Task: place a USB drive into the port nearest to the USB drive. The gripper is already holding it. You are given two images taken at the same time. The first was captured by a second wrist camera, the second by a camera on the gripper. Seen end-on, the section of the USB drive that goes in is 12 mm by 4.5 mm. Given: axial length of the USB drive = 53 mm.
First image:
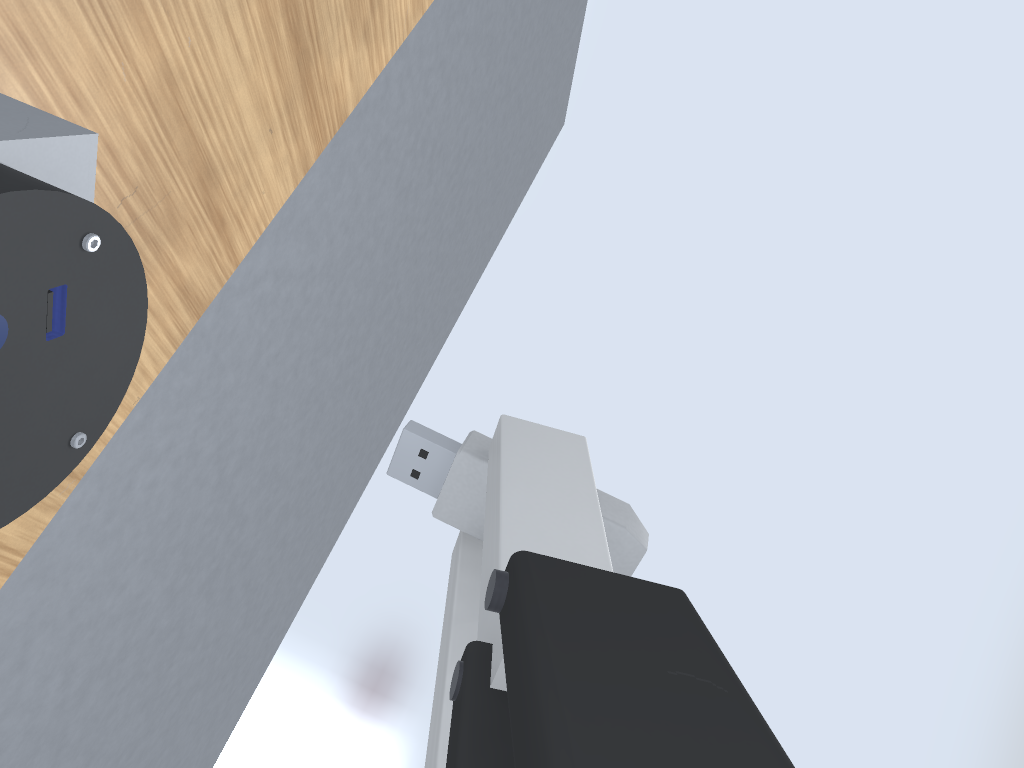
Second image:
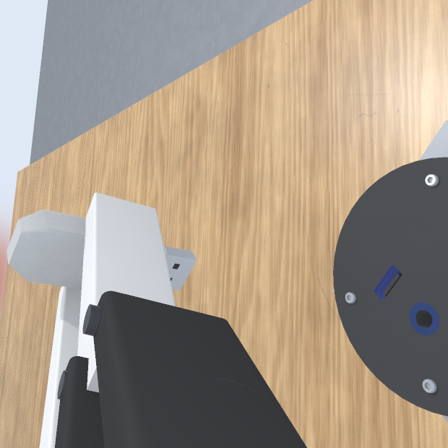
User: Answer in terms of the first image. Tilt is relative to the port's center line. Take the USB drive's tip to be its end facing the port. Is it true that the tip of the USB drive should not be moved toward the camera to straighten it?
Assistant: Yes

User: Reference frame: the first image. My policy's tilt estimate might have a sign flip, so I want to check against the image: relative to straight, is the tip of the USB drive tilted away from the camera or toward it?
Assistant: The tip is tilted toward the camera.

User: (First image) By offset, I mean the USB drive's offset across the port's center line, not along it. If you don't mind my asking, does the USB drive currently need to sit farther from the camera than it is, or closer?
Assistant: farther

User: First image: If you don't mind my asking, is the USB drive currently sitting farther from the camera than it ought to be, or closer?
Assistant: closer

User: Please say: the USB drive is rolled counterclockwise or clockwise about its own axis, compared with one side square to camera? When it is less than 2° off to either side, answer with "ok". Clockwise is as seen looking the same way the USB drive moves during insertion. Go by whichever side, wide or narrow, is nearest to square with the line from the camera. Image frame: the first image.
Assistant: counterclockwise

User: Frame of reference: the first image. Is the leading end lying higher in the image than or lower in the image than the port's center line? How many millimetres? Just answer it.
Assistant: 3.4 mm higher

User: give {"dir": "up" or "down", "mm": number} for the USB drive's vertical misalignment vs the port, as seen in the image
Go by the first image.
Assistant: {"dir": "up", "mm": 3.4}
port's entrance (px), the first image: [56, 312]
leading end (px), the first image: [398, 446]
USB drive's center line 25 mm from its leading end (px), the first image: [508, 499]
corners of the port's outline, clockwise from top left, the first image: [47, 289], [67, 283], [64, 334], [45, 341]
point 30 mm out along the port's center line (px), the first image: [176, 366]
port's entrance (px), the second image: [387, 282]
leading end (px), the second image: [186, 270]
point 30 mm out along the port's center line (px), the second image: [322, 276]
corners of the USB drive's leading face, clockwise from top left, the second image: [192, 250], [197, 260], [180, 291], [175, 280]
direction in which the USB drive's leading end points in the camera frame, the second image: [0.90, 0.22, 0.37]
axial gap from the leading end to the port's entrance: 80.9 mm
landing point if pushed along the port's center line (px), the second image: [380, 287]
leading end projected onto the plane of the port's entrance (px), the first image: [61, 297]
